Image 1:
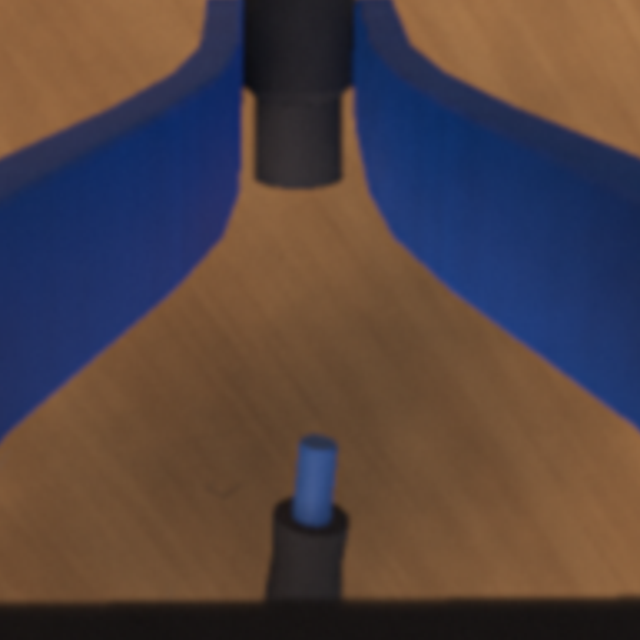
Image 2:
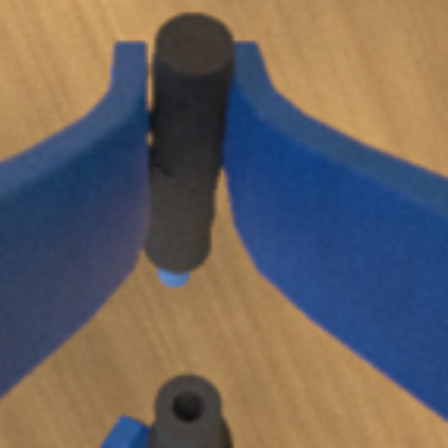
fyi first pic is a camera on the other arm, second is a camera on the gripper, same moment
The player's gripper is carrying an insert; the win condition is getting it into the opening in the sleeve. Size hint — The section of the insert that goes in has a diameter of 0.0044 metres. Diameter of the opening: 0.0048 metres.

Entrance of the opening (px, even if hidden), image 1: (298, 176)
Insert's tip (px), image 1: (318, 442)
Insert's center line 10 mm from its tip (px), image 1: (309, 533)
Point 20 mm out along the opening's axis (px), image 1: (300, 354)
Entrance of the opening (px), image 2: (188, 406)
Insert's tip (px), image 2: (174, 272)
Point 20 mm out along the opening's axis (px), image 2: (185, 331)
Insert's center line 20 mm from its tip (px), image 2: (181, 190)
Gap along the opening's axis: 30.5 mm
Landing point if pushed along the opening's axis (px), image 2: (179, 392)
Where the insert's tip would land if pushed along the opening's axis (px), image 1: (316, 173)

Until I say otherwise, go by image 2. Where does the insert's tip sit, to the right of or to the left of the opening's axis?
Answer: Left

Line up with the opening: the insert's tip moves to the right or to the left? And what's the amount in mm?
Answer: Right, 1.1 mm

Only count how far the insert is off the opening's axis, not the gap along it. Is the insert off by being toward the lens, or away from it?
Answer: Away from the lens, 2.2 mm.

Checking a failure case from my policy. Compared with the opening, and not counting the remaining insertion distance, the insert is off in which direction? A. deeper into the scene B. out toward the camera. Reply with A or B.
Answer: A

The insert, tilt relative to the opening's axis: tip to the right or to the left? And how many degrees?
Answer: Left, 3.9°

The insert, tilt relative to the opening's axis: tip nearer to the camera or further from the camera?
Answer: Further

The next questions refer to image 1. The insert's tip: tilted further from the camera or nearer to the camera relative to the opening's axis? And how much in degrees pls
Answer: Further, 3.8°

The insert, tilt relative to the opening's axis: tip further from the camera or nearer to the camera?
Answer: Further
